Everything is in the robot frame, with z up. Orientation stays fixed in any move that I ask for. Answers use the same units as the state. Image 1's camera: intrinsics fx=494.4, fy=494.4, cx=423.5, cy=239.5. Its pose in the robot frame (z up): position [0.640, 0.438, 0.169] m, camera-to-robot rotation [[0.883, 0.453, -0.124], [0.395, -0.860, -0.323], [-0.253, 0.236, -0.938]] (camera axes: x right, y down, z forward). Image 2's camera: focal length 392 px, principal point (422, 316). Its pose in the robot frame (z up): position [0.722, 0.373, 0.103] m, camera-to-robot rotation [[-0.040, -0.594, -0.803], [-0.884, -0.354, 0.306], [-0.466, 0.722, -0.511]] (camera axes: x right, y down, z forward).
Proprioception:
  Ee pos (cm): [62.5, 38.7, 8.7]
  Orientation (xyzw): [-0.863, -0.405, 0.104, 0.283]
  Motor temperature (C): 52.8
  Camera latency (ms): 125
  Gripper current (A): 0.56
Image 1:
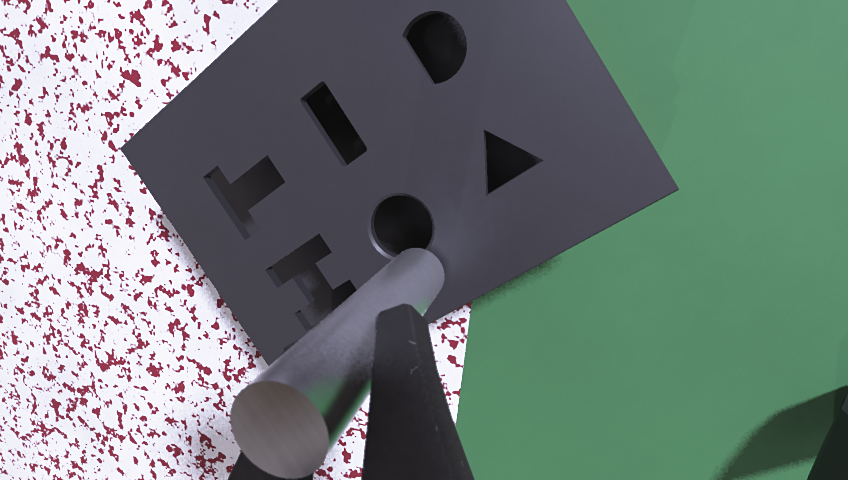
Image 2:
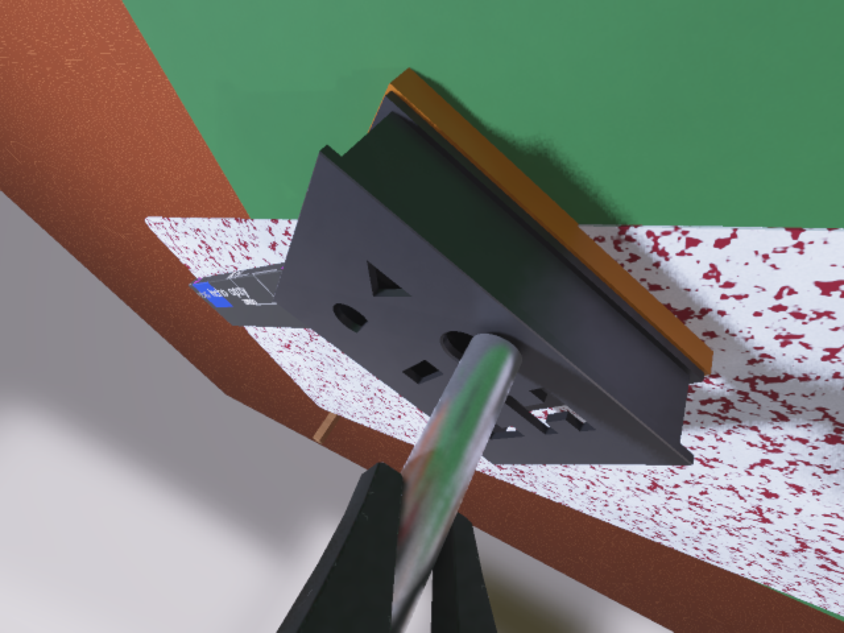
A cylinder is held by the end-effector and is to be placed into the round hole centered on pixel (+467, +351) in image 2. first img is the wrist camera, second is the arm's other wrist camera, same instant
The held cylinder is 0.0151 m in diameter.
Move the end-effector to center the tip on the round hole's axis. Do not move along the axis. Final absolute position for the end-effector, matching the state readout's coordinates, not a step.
[61.5, 39.6, 8.7]
